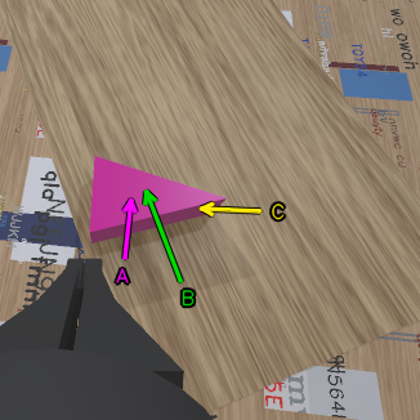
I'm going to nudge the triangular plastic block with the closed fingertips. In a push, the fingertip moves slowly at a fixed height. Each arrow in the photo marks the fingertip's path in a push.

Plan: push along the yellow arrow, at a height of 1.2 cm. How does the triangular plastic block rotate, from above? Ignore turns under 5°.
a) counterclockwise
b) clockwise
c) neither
c
